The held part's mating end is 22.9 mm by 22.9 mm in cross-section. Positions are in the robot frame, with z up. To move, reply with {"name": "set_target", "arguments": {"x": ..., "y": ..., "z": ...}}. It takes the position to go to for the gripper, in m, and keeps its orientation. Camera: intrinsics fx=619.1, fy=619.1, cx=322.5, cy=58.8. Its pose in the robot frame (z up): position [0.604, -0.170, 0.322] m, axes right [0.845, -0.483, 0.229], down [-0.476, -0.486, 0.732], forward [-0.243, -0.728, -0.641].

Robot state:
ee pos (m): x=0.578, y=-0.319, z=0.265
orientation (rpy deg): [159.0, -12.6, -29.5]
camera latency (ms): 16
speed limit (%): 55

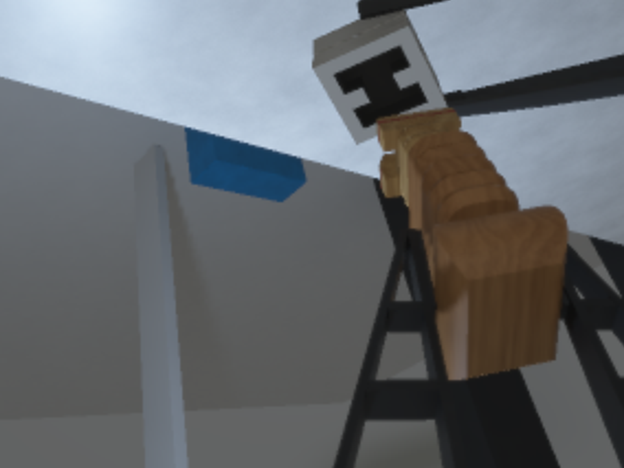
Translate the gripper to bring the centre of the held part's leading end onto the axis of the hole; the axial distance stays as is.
{"name": "set_target", "arguments": {"x": 0.572, "y": -0.316, "z": 0.264}}
